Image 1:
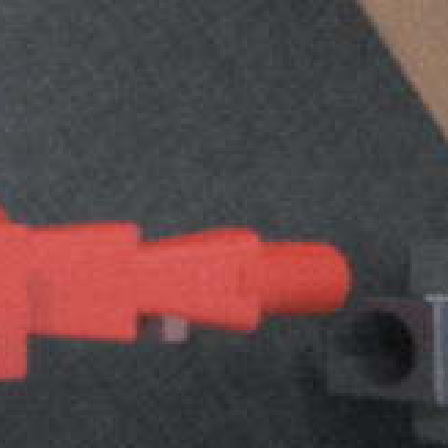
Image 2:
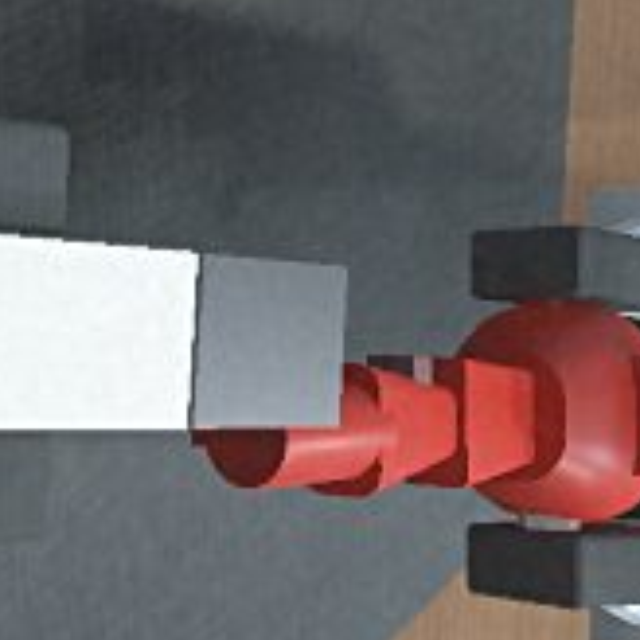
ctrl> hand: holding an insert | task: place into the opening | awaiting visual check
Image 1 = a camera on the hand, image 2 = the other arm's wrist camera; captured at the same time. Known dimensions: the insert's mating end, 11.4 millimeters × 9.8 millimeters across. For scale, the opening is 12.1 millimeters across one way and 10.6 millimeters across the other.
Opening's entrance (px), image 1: [378, 348]
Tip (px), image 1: [321, 279]
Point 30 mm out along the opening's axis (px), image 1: [239, 355]
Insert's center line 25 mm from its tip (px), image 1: [181, 280]
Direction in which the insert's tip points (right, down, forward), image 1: [0.87, 0.03, 0.48]
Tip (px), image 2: [245, 437]
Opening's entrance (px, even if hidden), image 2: [273, 340]
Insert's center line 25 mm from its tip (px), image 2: [384, 425]
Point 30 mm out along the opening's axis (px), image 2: [480, 349]
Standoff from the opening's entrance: 3.7 mm
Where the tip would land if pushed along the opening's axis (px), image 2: [216, 437]
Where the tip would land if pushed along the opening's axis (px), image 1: [336, 279]
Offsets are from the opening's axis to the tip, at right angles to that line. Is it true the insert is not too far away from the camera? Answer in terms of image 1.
No
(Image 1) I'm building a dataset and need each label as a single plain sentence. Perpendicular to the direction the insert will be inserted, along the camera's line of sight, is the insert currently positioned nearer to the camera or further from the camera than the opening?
It is positioned further from the camera.
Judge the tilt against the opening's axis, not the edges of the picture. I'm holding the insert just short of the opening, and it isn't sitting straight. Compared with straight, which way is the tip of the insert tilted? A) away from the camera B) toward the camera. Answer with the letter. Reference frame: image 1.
B
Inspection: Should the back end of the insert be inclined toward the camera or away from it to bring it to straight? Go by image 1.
The back end should be inclined 9.0° toward the camera.
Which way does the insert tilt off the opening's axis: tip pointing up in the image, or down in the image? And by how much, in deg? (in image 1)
0.9° up
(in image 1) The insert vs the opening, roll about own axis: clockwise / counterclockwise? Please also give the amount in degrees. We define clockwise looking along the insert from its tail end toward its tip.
3.9° clockwise
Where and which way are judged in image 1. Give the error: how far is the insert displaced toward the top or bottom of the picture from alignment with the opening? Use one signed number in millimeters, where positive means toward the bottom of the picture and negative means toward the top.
-9.6 mm
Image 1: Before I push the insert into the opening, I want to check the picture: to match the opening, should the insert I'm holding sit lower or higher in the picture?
lower
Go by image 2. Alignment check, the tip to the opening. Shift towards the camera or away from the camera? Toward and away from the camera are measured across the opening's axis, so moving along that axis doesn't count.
Towards
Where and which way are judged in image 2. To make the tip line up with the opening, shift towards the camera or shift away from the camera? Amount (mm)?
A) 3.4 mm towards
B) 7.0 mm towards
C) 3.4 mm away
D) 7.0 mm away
B
